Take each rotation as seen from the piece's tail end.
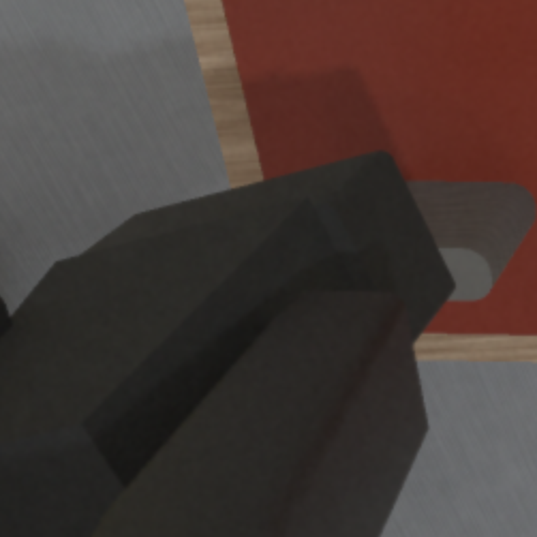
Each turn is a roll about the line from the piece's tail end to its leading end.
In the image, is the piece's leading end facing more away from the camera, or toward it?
Away
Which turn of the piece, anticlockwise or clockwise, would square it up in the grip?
Clockwise
